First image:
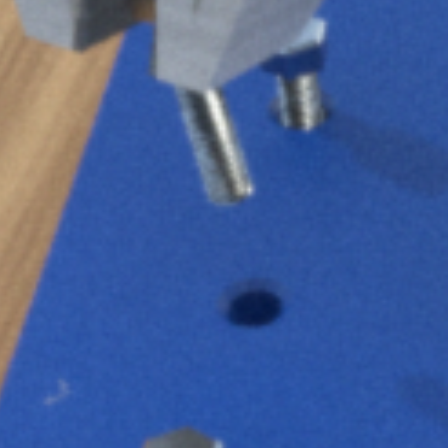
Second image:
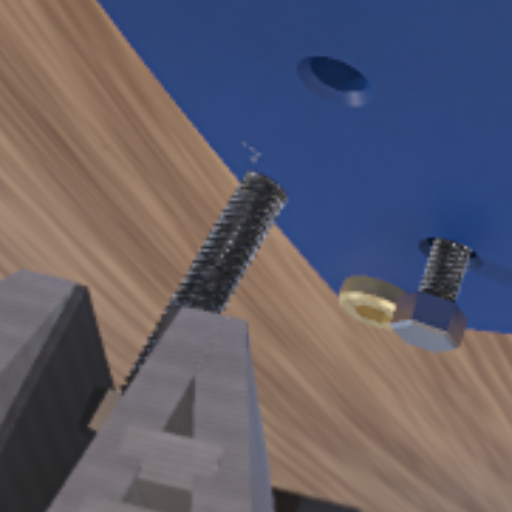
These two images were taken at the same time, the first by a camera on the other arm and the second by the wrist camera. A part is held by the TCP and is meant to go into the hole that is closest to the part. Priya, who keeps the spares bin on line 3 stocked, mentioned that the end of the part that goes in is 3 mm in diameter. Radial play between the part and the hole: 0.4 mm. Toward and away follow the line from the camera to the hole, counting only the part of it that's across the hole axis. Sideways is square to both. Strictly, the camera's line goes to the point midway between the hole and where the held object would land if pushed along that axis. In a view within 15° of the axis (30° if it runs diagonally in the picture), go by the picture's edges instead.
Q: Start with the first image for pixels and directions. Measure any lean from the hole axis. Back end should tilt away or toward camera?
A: toward
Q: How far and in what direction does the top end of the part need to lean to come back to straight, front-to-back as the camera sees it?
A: 4° toward the camera
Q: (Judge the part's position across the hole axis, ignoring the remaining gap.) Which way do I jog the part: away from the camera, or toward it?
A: toward
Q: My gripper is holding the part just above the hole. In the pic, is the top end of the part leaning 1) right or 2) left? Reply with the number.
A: 2
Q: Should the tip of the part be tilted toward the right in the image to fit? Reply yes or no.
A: no
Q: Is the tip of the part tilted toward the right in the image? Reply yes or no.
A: yes
